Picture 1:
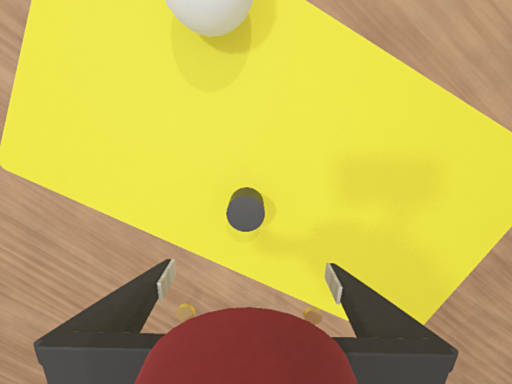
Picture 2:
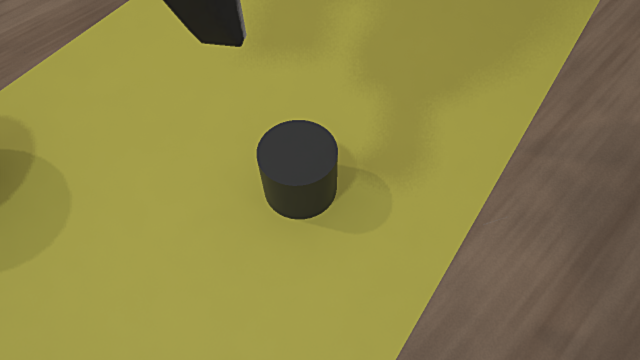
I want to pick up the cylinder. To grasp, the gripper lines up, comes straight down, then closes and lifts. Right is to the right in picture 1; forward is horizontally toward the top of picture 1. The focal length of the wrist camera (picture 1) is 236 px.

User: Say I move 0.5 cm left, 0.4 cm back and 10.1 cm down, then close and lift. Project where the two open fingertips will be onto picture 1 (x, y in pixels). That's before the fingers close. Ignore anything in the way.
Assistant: (206, 206) and (288, 208)

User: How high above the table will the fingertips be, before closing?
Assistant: 1.3 cm

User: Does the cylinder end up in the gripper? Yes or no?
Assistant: Yes

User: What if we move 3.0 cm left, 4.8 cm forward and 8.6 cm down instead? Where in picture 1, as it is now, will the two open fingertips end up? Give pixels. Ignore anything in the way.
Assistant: (166, 150) and (261, 153)

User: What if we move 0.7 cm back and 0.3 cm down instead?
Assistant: (179, 273) and (322, 276)

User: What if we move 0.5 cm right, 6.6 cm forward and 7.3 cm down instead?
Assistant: (206, 128) and (310, 132)

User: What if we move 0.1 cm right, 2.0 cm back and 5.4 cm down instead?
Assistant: (202, 247) and (304, 250)
